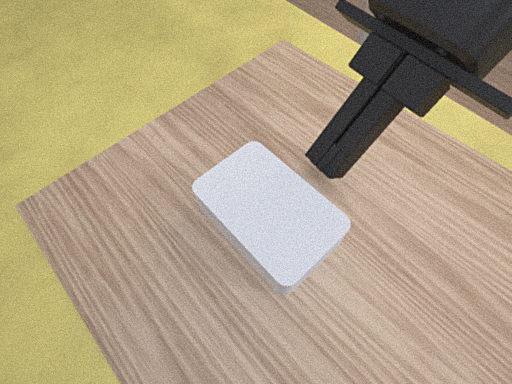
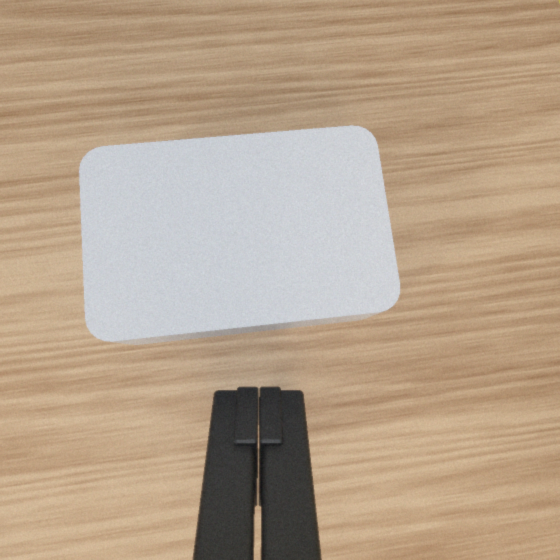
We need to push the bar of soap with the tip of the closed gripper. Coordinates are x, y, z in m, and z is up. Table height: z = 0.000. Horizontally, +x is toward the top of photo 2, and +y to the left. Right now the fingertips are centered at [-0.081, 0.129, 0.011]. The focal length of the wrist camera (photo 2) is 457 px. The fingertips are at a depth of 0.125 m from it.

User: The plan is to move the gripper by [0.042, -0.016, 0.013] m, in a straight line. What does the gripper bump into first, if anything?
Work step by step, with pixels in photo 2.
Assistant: Path of the gripper's tip: [258, 419] to [322, 258]
Height above the table: 0.011 m to 0.024 m
After 0.018 m, a finger hits the bar of soap at [263, 324].
Answer: The bar of soap
